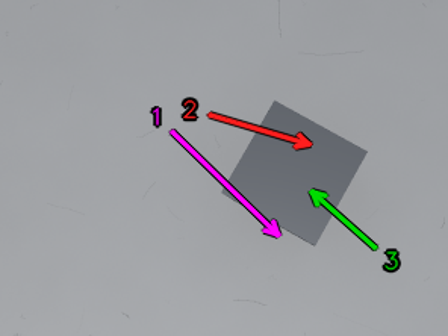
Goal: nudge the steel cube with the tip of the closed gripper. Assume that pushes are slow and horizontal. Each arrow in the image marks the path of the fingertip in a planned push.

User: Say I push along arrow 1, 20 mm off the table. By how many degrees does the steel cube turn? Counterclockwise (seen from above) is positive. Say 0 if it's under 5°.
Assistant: 60
